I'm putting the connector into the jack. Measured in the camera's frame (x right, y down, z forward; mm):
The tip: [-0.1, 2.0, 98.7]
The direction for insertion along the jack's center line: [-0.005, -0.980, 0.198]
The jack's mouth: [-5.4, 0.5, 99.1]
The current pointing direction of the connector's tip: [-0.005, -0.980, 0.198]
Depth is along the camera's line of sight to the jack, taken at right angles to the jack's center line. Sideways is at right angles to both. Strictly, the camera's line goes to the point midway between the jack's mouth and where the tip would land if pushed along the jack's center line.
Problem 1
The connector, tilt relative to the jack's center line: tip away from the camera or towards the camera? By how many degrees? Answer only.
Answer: 0°

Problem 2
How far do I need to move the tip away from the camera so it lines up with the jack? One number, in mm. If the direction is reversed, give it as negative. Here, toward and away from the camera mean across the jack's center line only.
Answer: 0.2

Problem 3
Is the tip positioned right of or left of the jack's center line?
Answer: right

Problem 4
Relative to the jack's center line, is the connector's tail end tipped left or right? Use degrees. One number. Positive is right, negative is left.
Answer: 0
